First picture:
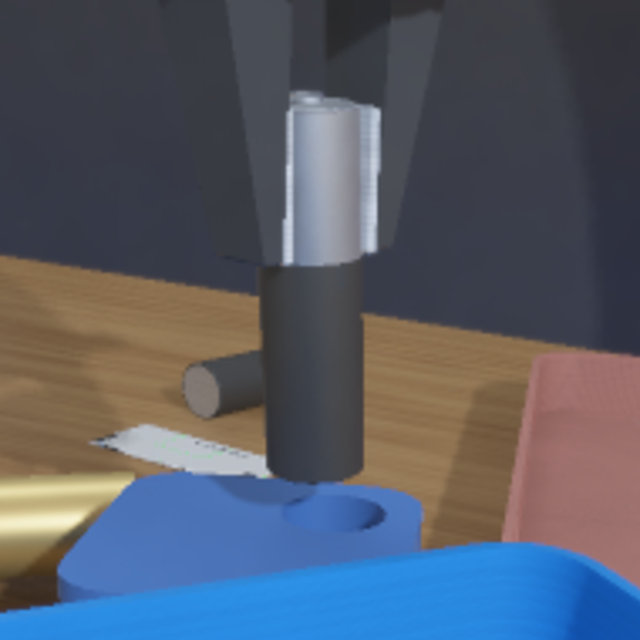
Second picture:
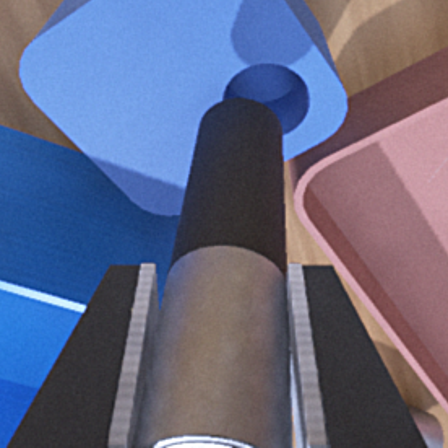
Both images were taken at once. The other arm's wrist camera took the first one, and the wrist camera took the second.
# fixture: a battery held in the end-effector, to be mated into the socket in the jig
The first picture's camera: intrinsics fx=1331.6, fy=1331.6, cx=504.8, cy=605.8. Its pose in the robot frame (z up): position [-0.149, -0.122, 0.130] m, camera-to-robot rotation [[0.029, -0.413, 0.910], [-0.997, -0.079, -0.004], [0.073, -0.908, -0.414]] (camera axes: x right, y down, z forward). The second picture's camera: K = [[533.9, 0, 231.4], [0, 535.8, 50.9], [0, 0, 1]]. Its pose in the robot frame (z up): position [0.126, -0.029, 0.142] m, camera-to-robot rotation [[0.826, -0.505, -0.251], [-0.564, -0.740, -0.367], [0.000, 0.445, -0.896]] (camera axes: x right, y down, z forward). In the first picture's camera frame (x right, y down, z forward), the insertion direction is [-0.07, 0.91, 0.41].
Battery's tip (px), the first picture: (315,467)
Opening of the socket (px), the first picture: (333,512)
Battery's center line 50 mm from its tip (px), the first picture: (308,194)
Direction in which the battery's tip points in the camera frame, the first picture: [-0.04, 0.88, 0.47]
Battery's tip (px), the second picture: (240,133)
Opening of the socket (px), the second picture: (266,102)
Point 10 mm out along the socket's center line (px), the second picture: (268,127)
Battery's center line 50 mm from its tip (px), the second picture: (221,353)
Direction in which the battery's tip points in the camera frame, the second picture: [0.07, -0.45, 0.89]
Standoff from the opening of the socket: 11 mm
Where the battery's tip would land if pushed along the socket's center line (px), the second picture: (239,105)
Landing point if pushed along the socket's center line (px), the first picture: (314,521)
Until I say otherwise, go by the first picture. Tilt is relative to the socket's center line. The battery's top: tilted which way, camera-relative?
Toward the camera.
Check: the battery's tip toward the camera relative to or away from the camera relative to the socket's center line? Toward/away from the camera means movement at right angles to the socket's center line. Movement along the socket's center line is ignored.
Toward
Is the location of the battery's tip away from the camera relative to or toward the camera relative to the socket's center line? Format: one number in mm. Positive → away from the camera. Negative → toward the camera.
-5
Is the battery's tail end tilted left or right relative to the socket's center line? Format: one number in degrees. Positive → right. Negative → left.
-2
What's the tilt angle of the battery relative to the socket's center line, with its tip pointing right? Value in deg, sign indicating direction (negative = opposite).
+2
